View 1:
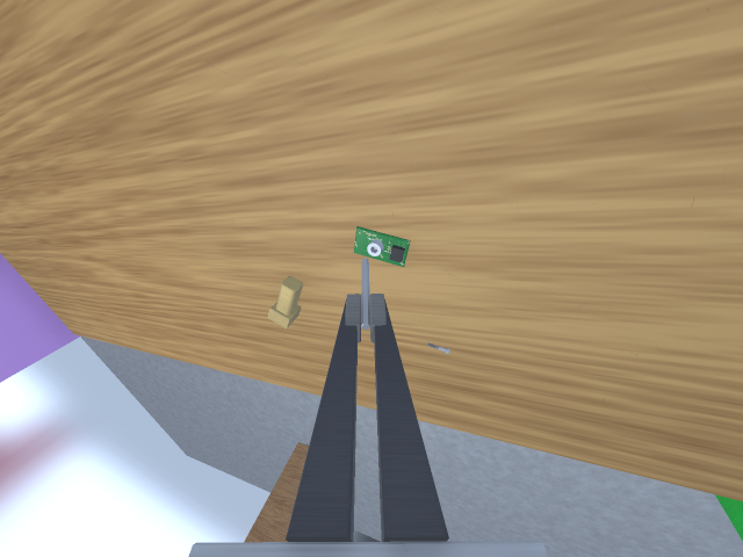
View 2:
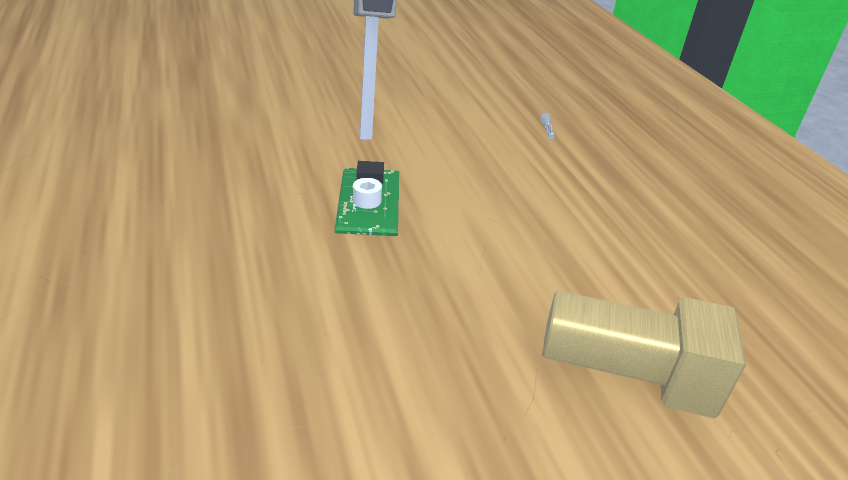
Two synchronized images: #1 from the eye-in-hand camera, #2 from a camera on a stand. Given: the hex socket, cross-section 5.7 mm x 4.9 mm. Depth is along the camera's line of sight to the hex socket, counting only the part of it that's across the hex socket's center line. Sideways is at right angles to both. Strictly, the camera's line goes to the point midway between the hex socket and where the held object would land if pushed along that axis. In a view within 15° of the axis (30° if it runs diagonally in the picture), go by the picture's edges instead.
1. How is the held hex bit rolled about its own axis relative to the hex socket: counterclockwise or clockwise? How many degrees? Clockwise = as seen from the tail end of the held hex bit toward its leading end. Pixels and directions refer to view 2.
Unclear from this view: somewhere between 17° clockwise and 17° counterclockwise. I'd look again from closer, or from another side.
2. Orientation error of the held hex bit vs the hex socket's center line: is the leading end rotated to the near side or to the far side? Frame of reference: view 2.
Near side
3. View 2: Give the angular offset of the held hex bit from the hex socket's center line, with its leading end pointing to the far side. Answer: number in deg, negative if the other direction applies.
-21
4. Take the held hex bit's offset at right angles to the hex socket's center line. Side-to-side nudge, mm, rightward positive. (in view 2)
1.0 mm
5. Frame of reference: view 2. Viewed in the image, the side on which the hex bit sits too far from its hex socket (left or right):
Left
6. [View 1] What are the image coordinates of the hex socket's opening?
(374, 249)
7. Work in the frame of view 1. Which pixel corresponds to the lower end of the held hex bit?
(365, 260)
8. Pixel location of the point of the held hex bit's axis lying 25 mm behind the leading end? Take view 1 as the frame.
(365, 283)
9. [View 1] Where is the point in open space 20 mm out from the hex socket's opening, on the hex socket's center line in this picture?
(364, 262)
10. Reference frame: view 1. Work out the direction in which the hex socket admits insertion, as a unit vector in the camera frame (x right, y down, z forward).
[0.35, -0.51, 0.79]
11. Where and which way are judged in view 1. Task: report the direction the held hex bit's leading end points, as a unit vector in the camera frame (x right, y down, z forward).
[0.00, -0.59, 0.81]
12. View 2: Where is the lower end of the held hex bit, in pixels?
(365, 139)
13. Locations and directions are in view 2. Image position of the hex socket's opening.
(367, 185)
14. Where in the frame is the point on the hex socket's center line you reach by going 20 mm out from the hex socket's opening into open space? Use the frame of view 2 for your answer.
(368, 137)
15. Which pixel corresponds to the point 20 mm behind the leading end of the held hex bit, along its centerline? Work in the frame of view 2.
(368, 81)
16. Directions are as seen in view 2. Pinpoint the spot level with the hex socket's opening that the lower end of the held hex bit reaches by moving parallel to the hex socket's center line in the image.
(364, 185)
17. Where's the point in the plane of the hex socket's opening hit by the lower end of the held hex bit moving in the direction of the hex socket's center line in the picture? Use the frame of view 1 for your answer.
(374, 248)
